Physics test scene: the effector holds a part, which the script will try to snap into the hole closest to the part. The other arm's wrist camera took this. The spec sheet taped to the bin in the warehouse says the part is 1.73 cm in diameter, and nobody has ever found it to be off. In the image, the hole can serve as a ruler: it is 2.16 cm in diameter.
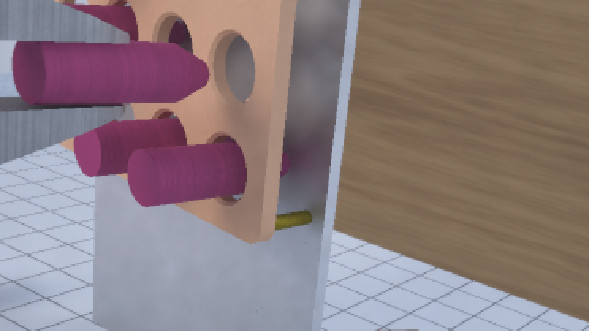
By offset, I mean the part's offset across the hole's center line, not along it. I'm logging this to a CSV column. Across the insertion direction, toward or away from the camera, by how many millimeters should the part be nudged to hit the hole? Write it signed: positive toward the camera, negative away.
2.0

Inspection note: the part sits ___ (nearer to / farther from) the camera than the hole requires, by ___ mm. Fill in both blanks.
Farther from, 2.0 mm

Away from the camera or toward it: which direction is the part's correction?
Toward the camera.

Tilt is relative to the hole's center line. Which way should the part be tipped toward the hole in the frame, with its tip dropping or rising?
rising

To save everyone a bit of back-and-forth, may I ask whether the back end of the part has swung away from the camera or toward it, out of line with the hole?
Toward

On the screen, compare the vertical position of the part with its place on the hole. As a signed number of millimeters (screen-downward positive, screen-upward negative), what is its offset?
+1.3 mm

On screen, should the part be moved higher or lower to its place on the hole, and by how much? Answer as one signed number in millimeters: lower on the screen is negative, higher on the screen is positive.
+1.3 mm
